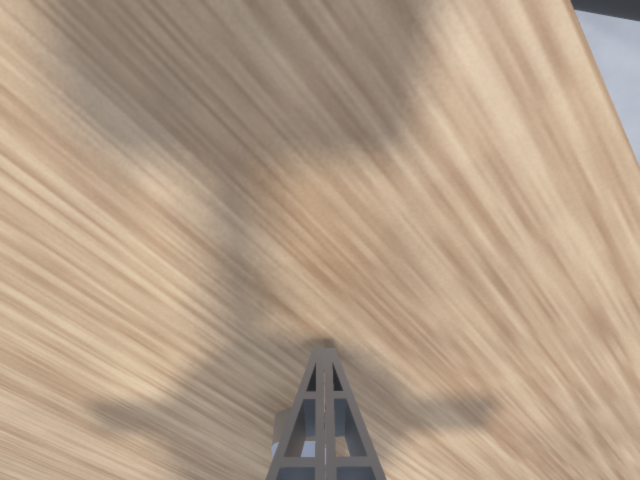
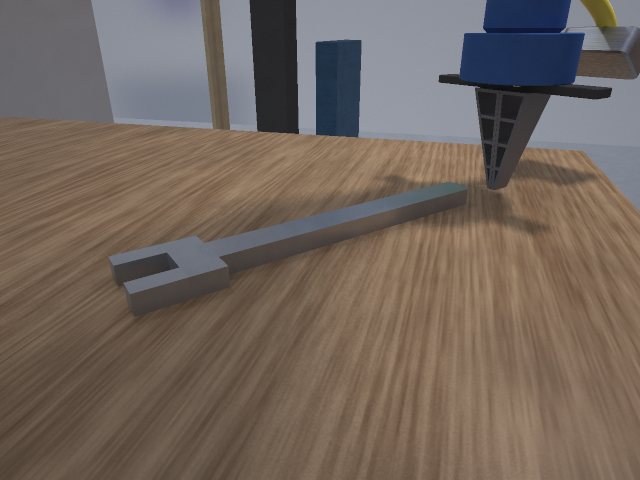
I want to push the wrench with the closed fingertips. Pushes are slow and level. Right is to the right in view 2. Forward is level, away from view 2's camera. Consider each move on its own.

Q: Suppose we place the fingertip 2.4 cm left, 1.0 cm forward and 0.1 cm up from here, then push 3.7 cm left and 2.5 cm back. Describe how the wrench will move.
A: It slides along with almost no turn.

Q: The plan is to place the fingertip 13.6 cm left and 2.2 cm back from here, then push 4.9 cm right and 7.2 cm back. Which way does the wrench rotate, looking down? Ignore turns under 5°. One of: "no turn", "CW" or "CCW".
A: CW

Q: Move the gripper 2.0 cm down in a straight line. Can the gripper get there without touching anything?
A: No

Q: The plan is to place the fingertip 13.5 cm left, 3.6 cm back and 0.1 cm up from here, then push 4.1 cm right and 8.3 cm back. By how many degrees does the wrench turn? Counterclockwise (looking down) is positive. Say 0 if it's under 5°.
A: -33

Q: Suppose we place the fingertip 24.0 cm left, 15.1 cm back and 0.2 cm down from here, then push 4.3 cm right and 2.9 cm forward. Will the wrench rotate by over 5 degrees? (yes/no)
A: no

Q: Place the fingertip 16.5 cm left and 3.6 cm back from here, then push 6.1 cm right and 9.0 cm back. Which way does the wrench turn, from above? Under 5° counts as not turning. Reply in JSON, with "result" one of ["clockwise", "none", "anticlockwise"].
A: {"result": "clockwise"}
